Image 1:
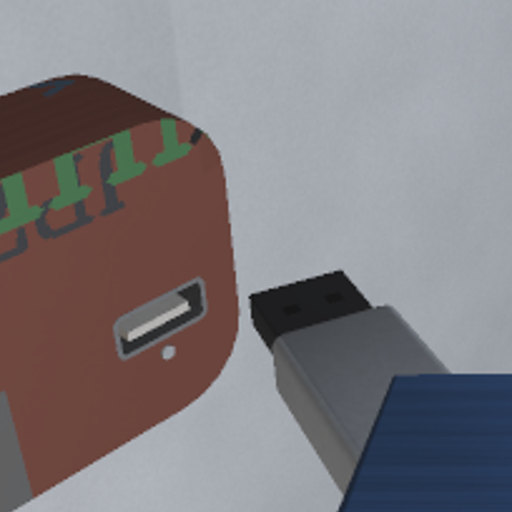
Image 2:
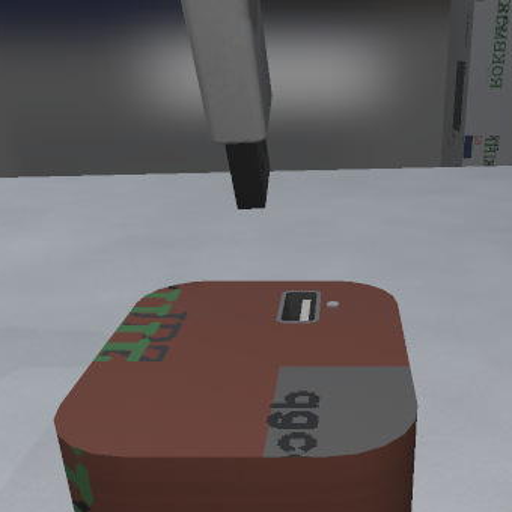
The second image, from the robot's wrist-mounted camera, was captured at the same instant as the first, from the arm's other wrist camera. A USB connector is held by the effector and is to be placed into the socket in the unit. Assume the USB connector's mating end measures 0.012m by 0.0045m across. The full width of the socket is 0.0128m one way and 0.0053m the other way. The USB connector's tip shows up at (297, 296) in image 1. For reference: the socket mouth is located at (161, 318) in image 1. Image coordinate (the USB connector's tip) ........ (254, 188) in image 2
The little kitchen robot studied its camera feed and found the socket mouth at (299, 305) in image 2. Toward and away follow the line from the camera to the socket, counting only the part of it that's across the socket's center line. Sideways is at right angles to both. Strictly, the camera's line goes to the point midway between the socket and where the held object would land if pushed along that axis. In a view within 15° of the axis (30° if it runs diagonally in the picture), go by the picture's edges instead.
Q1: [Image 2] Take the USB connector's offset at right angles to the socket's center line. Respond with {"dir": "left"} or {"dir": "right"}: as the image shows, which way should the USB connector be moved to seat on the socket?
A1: {"dir": "right"}

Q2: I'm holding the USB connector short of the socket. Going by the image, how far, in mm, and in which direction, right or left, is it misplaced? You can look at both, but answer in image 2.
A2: 7 mm, left

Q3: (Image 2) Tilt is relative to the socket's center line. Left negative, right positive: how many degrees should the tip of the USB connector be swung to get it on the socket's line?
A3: -5°

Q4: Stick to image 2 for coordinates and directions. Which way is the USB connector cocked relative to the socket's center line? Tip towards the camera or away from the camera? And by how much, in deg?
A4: 21° away

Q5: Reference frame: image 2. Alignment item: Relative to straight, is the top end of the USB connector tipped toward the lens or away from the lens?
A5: The top end is tipped 21° toward the lens.

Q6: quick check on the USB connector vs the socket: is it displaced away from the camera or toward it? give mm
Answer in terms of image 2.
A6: away from the camera, 9 mm

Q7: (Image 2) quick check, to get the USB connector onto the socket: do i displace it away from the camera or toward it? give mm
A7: toward the camera, 9 mm
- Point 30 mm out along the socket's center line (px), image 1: (321, 425)
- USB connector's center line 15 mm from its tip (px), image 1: (345, 361)
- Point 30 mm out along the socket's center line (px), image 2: (293, 112)
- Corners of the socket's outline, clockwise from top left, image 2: (286, 292), (317, 292), (314, 321), (280, 321)
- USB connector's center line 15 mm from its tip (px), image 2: (239, 100)
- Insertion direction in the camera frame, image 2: [0.00, 0.89, 0.45]
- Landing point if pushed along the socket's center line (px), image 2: (260, 288)
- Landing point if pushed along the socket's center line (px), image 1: (207, 244)
